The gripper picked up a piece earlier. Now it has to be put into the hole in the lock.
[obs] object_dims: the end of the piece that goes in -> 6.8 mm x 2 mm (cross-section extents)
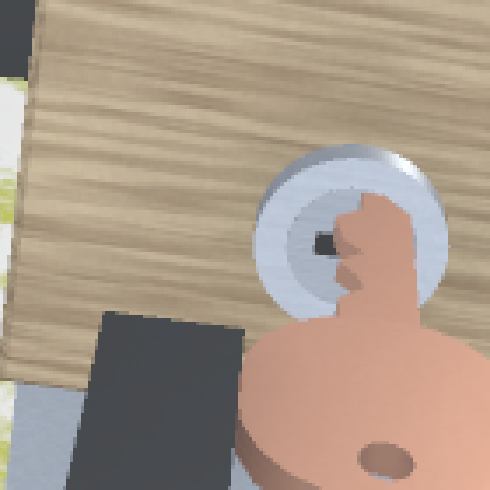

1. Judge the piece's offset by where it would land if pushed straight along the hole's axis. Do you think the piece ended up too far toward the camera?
Yes
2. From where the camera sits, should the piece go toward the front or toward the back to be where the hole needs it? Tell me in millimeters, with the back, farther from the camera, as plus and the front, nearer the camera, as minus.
+8.7 mm
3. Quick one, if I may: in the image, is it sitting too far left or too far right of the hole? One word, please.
right
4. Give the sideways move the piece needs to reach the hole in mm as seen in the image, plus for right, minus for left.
-2.1 mm
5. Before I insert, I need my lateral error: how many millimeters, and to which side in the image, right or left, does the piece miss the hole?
2.1 mm, right
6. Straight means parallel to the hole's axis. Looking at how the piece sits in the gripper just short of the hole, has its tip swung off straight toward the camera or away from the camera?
Its tip has swung 7° toward the camera.
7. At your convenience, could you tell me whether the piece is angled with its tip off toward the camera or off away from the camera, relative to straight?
Toward
